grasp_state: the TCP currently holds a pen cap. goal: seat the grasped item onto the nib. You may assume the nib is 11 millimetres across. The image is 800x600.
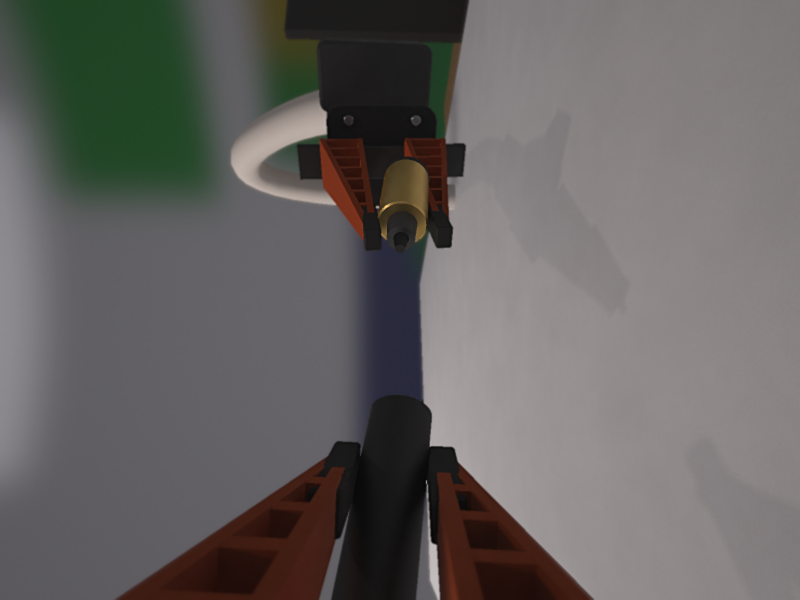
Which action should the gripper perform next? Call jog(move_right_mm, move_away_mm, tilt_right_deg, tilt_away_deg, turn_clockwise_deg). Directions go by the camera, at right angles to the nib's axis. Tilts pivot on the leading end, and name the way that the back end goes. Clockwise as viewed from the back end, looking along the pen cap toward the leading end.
jog(-3.9, -1.4, 4, 0, 0)
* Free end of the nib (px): [400, 248]
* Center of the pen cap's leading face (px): [401, 412]
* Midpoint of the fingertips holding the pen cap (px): [393, 462]
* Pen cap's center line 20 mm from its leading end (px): [389, 495]
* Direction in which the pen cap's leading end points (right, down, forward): [0.11, -0.67, 0.73]
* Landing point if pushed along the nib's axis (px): [411, 253]
